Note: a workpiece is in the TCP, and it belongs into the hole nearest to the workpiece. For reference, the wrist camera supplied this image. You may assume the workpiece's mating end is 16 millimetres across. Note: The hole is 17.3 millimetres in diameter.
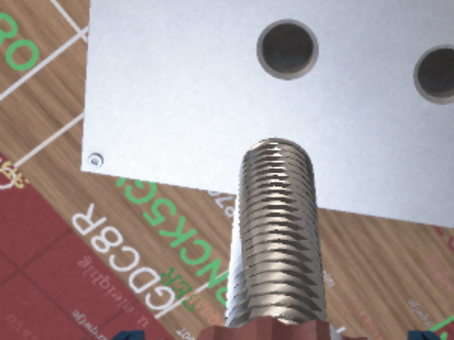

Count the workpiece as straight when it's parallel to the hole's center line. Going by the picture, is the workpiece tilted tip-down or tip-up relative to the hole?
tip-up
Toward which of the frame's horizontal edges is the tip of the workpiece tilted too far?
Toward the top edge
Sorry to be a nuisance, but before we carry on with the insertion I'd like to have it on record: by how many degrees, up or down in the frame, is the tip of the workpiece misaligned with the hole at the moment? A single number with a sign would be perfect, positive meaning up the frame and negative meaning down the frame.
+6°
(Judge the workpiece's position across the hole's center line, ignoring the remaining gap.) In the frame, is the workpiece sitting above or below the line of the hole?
Below
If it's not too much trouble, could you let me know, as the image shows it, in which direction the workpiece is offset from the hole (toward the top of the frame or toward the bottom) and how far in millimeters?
Toward the bottom of the frame, 3.9 mm
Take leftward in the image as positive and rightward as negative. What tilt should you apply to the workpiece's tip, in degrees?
-3°
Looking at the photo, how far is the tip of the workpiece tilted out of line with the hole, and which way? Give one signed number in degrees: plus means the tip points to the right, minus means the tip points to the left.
-3°
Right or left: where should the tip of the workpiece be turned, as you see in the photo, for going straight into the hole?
right
